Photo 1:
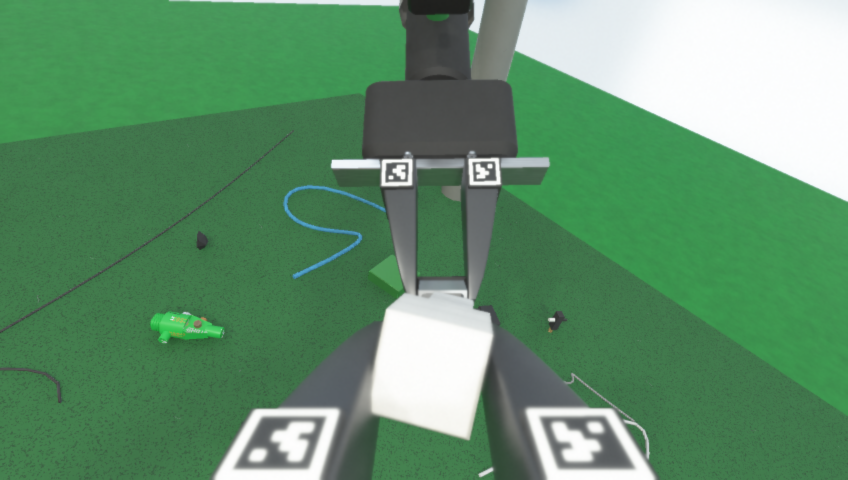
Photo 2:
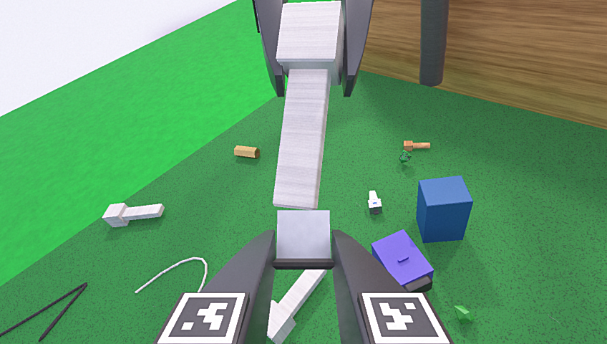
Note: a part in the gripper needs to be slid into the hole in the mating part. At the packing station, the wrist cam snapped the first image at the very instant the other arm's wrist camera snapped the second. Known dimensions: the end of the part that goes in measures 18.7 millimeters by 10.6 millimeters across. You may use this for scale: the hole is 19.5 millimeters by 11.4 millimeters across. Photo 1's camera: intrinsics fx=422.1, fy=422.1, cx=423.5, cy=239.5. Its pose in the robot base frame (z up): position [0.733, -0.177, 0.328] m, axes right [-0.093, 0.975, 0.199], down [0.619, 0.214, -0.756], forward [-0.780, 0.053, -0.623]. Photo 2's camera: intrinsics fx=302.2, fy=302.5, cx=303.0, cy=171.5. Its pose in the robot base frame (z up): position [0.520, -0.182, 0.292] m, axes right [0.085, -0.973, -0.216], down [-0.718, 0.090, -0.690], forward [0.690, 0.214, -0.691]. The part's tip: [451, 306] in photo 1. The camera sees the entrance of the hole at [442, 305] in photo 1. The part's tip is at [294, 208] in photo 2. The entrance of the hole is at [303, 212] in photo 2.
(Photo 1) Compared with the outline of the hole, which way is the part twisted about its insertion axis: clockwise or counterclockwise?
It's twisted clockwise.
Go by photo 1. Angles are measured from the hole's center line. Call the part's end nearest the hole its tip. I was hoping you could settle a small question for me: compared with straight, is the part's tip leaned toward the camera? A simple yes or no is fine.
No
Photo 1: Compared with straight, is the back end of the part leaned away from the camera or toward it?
Toward the camera
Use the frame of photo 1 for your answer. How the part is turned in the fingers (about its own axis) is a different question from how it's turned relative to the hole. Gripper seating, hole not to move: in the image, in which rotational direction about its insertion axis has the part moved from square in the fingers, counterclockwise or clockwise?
Clockwise
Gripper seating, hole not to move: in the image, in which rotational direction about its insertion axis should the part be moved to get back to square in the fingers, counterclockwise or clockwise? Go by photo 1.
Counterclockwise
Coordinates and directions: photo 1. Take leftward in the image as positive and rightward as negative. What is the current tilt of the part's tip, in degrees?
-6°
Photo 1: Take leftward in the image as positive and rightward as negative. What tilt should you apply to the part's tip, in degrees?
6°
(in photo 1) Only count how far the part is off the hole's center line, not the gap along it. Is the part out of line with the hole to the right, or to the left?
right
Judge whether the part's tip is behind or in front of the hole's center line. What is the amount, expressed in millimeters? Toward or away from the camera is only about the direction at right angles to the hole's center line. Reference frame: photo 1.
behind, 0.6 mm
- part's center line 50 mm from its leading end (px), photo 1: [441, 333]
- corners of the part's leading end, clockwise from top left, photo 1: [435, 293], [471, 301], [467, 319], [431, 311]
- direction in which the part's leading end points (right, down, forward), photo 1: [0.13, -0.03, 0.99]
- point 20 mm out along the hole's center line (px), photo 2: [303, 168]
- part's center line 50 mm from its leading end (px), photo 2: [307, 101]
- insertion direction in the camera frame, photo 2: [0.00, 0.97, -0.23]
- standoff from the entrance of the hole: 1.6 mm
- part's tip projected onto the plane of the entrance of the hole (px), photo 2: [294, 212]
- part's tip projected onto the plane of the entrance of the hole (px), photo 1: [451, 305]
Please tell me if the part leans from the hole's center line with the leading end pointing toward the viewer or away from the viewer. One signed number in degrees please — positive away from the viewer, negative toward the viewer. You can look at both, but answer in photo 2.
+6
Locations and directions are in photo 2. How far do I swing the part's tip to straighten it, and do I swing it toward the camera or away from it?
6°, toward the camera
